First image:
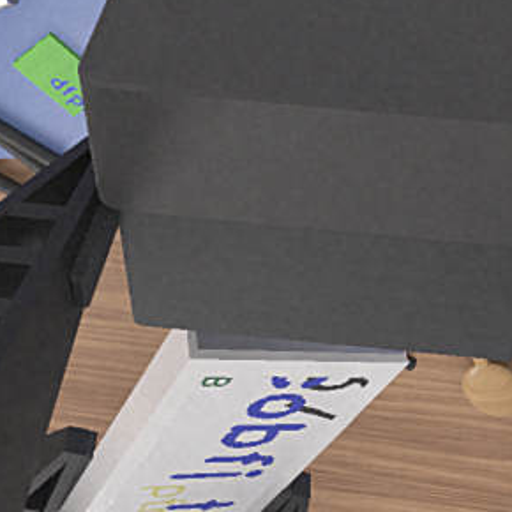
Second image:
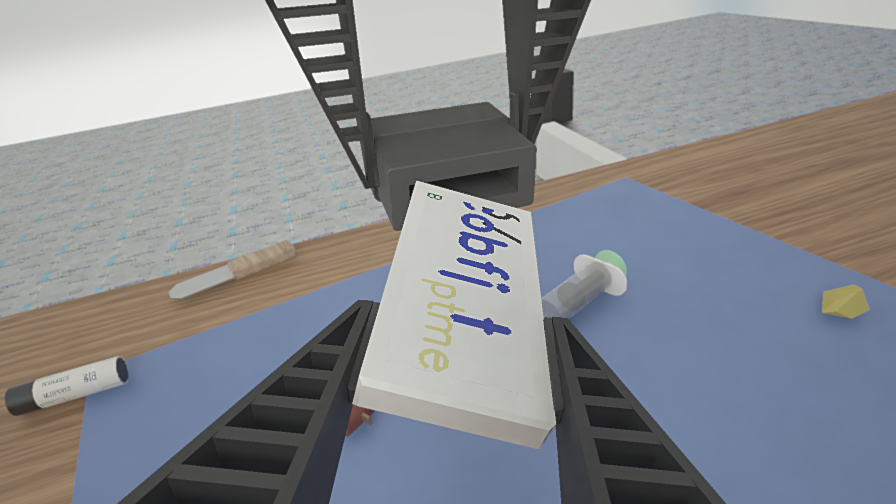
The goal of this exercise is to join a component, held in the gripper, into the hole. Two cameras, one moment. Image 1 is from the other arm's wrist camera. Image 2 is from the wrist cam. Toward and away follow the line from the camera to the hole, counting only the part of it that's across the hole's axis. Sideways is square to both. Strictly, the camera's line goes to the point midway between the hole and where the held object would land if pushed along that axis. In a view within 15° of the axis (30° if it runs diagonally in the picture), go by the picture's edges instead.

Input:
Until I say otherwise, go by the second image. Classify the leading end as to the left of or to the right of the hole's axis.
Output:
left

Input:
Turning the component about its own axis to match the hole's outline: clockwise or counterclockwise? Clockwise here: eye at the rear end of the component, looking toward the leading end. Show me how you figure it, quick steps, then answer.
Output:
Across its leading end, its midline runs from (417, 191) to (523, 220)
Matched to the hole, that would run from (415, 205) to (526, 205)
So it's rolled about 17° clockwise
Final answer: counterclockwise

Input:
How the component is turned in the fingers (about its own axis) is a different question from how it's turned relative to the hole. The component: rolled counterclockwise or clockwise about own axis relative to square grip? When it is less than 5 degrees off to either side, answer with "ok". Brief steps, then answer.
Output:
Across its leading end, its midline runs from (417, 191) to (523, 220)
Square in the fingers, that would run from (415, 201) to (526, 210)
So it's rolled about 12° clockwise
Final answer: clockwise

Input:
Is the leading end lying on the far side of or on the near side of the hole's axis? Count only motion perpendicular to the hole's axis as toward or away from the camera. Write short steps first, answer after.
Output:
The second image: leading end at (470, 205), hole at (465, 188)
The first image: leading end at (303, 334), hole at (329, 274)
Let g be the gap along the axis, d the offset away from the second image's camera, and s the offset to the right in the second image
s ≈ -1.7 mm
In the second image it looks 4.4 mm out along the axis: 0.54 g + 0.84 d + 0.01 s = 4.4
In the first image it looks 7.8 mm out along the axis: 0.6 g - 0.69 d + 0.42 s = 7.8
Solving: g = 11.6 mm, d = -2.2 mm
Final answer: near side

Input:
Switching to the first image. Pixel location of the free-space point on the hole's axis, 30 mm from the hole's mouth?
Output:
(318, 402)

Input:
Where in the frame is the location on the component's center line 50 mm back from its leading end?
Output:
(179, 487)

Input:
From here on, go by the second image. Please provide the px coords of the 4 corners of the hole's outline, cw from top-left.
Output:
(408, 185), (518, 166), (517, 191), (411, 211)

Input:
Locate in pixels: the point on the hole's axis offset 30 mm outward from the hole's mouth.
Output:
(506, 242)

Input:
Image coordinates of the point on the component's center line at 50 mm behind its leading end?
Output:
(459, 336)

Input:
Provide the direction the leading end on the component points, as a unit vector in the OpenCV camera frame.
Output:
[0.08, -0.55, 0.83]

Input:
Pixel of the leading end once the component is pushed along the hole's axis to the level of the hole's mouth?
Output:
(456, 187)

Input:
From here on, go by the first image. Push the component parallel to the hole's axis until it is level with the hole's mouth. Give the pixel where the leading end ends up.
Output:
(307, 279)
